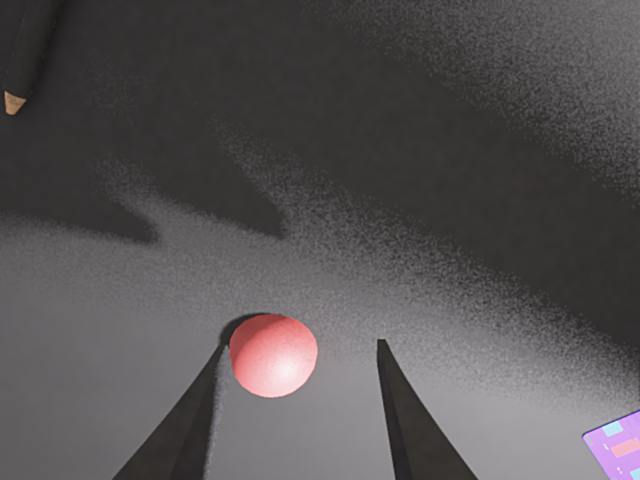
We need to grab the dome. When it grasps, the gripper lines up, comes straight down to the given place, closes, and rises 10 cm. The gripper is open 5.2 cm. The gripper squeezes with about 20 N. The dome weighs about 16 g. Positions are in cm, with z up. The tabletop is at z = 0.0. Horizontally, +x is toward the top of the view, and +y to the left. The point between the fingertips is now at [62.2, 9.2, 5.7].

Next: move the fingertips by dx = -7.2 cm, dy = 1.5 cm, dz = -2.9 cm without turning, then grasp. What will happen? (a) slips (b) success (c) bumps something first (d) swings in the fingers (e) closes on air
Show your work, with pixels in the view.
Open fingertips: [225, 425] and [328, 421]
Their height above the table: 2.7 cm
Way in: clear.
Between the pads: nothing. They close 1.2 cm short of it.
Answer: e
